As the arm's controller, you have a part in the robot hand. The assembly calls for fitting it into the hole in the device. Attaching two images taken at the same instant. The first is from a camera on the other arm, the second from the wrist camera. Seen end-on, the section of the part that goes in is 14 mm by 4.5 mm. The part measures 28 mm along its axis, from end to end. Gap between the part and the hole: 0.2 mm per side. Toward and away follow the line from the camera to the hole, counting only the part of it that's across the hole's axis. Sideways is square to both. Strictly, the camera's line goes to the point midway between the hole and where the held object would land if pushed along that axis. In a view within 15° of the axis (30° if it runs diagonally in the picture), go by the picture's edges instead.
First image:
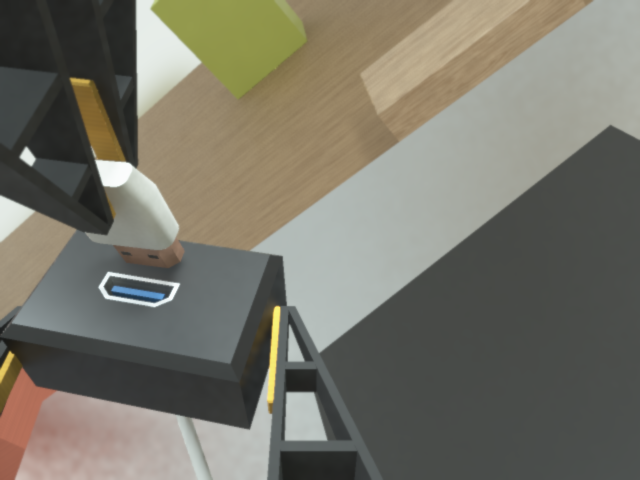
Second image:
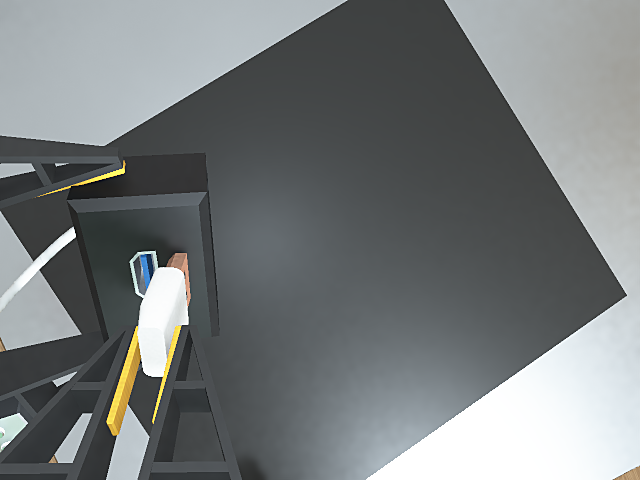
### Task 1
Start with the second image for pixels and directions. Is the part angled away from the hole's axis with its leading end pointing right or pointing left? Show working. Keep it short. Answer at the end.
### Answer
Leading end at (179, 275)
20 mm back along its center line: (161, 328)
If it were straight, that would be at (178, 333)
The difference has a component of 17.3 px left
At about 4.61 px/mm, that's 17.3 / 4.61 = 3.8 mm
Its back end leans asin(3.8 / 20) = 11° that way, so its leading end points right
Answer: right
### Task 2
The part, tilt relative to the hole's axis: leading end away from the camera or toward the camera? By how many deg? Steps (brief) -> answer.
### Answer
Leading end at (179, 275)
20 mm back along its center line: (161, 328)
If it were straight, that would be at (178, 333)
The difference has a component of 3.2 px toward the camera
At about 3.17 px/mm, that's 3.2 / 3.17 = 1.0 mm
Its back end leans asin(1.0 / 20) = 3° that way, so its leading end points away from the camera
Answer: away, 3 degrees
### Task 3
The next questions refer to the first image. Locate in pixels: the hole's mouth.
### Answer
(136, 290)
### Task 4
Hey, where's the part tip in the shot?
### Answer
(151, 257)
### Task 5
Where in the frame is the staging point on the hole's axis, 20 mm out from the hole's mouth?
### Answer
(109, 220)
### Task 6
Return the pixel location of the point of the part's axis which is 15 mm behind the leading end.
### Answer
(122, 215)
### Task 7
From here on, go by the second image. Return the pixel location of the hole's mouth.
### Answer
(146, 276)
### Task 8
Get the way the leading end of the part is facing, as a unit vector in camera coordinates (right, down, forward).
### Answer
[0.00, -0.52, 0.85]
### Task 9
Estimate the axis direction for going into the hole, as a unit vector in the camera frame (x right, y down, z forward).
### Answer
[-0.18, -0.59, 0.79]
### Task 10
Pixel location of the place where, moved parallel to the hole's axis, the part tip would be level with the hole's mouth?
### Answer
(180, 272)
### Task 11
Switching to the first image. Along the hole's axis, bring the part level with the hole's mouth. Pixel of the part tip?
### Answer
(152, 259)
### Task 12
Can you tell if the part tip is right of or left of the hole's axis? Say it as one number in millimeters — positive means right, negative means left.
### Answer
4.9
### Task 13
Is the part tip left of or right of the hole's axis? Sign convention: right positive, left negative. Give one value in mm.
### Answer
4.9
